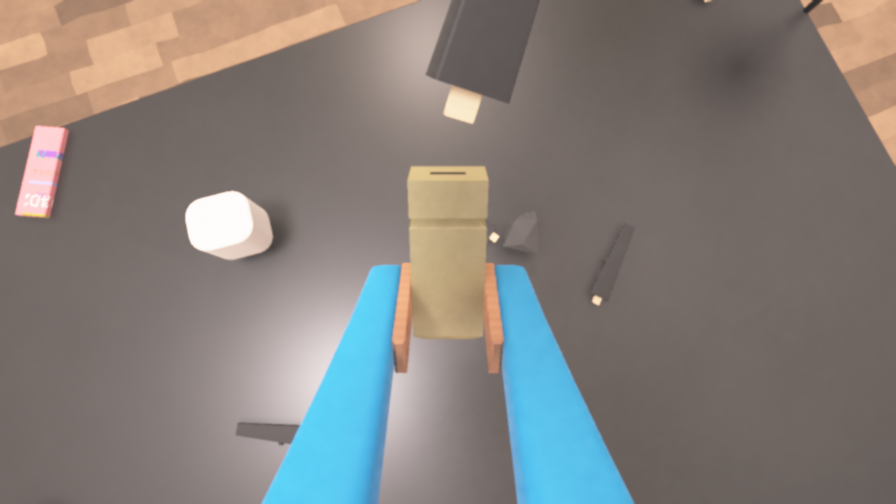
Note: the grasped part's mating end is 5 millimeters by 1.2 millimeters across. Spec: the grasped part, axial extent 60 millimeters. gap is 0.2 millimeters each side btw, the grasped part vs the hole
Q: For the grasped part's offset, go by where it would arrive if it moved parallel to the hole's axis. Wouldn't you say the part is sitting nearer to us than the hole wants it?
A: No

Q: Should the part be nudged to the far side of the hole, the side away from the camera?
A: No

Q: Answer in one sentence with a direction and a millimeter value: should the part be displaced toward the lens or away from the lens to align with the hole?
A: It should be displaced 9.1 mm toward the lens.

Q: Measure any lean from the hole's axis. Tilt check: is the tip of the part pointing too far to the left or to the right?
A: left

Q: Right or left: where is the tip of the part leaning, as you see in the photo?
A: left

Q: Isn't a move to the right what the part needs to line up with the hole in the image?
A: No

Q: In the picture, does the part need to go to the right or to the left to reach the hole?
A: It needs to go to the left.

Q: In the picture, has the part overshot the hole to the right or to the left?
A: It has overshot to the right.

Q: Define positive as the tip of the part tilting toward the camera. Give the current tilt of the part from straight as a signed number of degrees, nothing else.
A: 4
